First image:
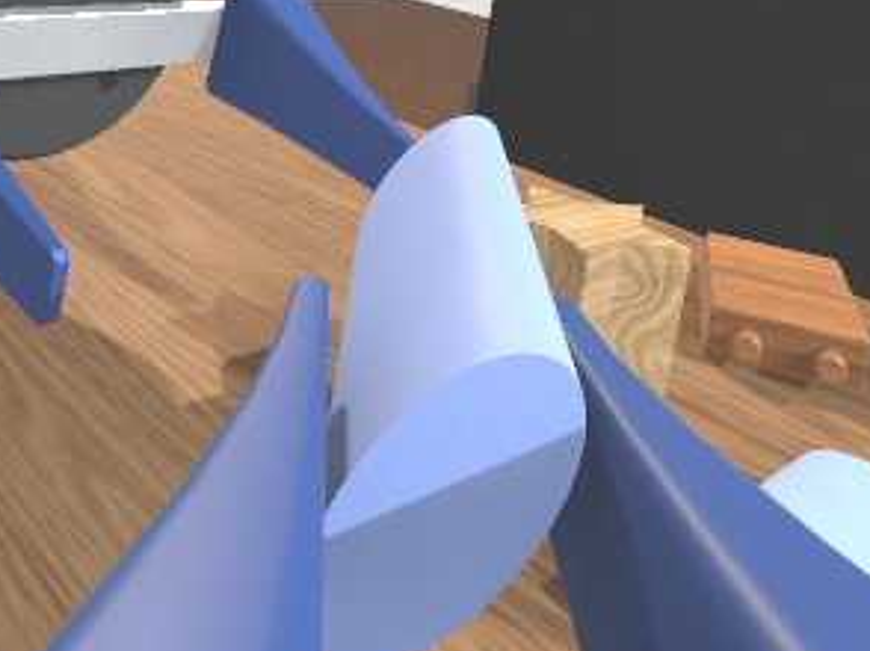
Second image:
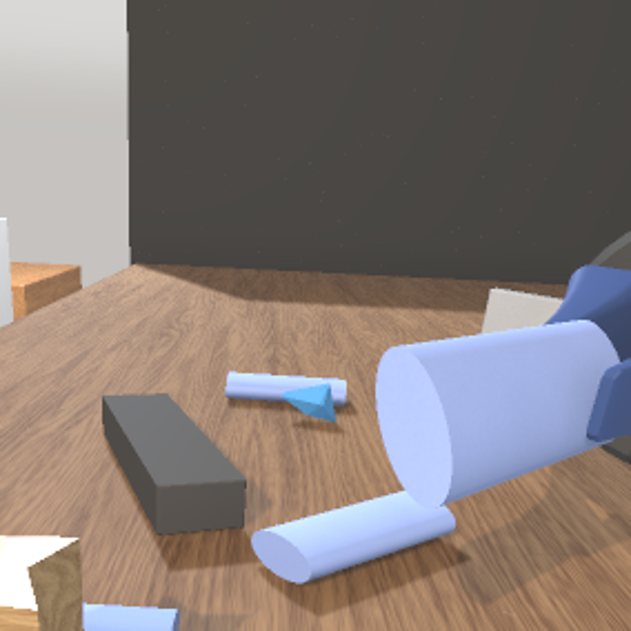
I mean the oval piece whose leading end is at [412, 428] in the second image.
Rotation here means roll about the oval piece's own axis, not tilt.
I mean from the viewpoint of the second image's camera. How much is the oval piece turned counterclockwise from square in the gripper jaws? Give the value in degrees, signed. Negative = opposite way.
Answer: +29

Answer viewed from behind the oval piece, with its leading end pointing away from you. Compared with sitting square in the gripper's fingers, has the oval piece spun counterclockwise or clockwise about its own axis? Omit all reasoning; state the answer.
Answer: Clockwise

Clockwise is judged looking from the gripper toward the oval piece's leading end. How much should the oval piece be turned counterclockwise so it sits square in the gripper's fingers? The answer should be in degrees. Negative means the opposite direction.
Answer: +29

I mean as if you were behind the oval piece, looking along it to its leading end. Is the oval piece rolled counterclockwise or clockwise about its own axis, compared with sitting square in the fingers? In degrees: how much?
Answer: 29 degrees clockwise
